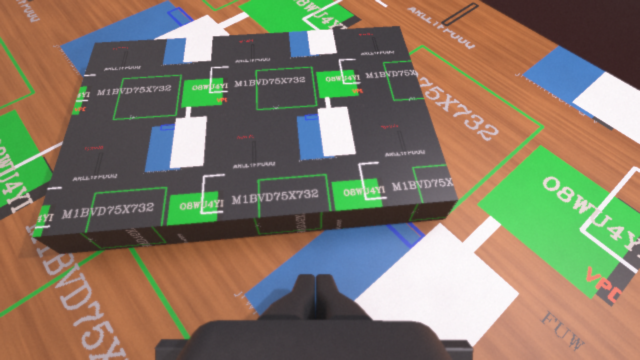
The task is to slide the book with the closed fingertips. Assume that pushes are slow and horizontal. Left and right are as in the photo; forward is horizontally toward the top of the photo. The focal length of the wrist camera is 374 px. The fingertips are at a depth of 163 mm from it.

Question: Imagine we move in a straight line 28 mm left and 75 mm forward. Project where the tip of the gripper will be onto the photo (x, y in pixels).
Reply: (264, 156)

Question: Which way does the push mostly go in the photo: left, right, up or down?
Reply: up

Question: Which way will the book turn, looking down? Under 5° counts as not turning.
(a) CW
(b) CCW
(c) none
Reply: c
